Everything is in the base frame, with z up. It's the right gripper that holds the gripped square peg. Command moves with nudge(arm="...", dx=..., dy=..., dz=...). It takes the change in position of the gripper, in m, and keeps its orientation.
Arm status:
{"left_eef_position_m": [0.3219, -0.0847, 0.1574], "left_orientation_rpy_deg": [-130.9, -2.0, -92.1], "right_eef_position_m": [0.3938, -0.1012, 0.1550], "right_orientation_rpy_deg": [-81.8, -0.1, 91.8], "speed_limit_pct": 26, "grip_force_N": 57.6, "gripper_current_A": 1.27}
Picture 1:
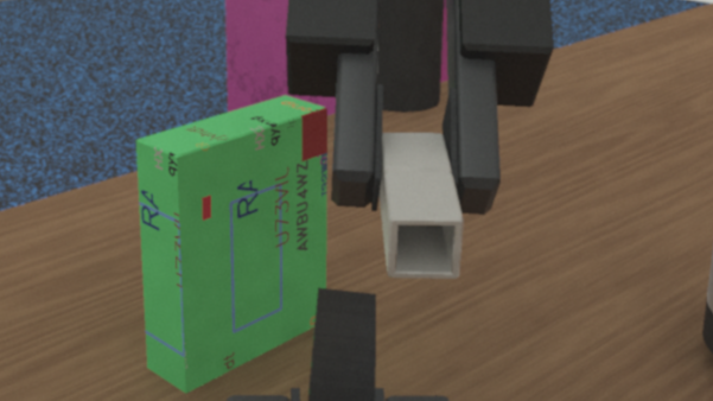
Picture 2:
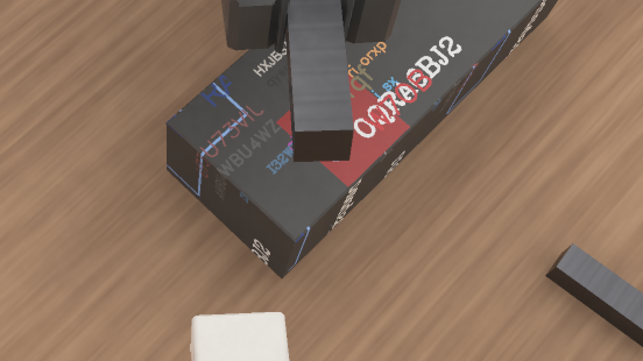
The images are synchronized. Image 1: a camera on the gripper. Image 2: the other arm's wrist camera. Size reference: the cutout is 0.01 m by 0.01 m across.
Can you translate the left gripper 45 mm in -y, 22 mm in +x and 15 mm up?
nudge(arm="left", dx=0.0220, dy=-0.0450, dz=0.0150)
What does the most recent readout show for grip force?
57.6 N
